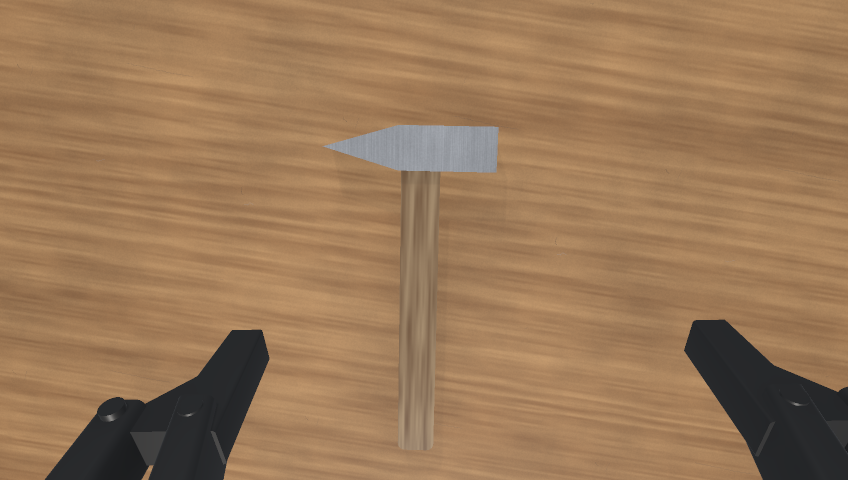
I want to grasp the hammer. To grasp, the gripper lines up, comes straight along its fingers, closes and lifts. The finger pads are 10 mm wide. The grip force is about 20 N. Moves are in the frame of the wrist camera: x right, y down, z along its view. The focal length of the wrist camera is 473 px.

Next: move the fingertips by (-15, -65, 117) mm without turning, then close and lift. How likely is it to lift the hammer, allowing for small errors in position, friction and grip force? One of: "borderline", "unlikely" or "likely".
borderline

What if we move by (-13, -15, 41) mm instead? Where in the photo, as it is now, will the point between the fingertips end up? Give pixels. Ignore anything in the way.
(420, 267)

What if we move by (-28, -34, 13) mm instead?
(363, 203)

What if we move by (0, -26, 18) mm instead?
(467, 234)

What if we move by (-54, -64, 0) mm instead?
(249, 73)
